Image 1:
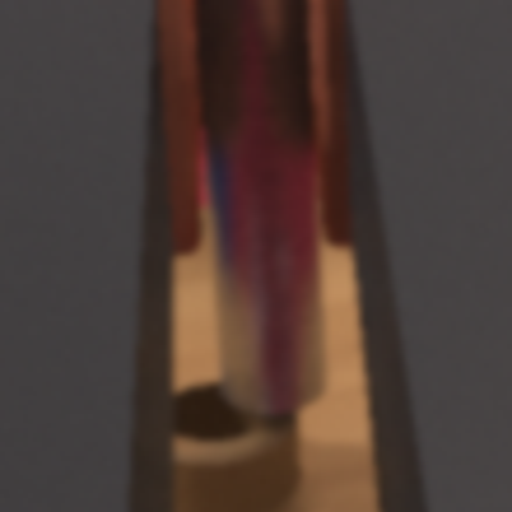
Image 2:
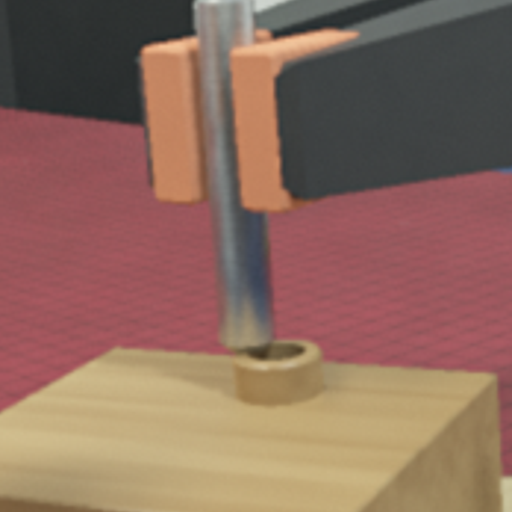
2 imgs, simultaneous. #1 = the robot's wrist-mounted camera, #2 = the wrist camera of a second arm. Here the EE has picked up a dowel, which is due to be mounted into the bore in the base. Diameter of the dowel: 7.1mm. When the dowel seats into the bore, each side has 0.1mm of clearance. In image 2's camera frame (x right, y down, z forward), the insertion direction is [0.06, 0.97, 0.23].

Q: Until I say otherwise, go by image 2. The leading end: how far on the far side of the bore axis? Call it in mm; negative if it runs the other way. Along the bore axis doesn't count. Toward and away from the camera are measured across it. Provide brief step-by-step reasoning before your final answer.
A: Image 2: leading end at (248, 348), bore at (276, 352)
Image 1: leading end at (275, 400), bore at (214, 411)
Let g be the gap along the axis, d the offset away from image 2's camera, and s the offset to the right in image 2
s ≈ -3.5 mm
In image 2 it looks 0.8 mm out along the axis: 0.96 g + 0.29 d = 0.8
In image 1 it looks 0.5 mm out along the axis: 0.84 g - 0.42 d - 0.34 s = 0.5
Solving: g = 0.2 mm, d = 2.1 mm
Answer: 2.1
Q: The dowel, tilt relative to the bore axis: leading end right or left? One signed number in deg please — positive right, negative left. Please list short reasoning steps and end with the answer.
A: Leading end at (248, 348)
30 mm back along its center line: (232, 110)
If it were straight, that would be at (228, 110)
The difference has a component of 3.7 px right
At about 8.28 px/mm, that's 3.7 / 8.28 = 0.4 mm
Its top leans asin(0.4 / 30) = 1° that way, so its leading end points left
Answer: -1
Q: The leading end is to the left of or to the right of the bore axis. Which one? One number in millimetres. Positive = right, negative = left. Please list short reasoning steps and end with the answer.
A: Leading end at (248, 348), bore at (276, 352)
Gap along the axis ≈ 0.2 mm
Pushed straight in, it lands at (248, 349)
Its miss has a component of 28.2 px left
Scale that way ≈ 8.02 px/mm
Offset = 28.2 / 8.02 = 3.5 mm
Answer: -3.5
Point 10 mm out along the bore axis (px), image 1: (207, 280)
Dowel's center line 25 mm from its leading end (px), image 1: (254, 60)
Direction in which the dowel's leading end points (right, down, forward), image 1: [0.03, 0.89, 0.46]
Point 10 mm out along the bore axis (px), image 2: (270, 274)
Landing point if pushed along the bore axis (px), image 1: (275, 402)
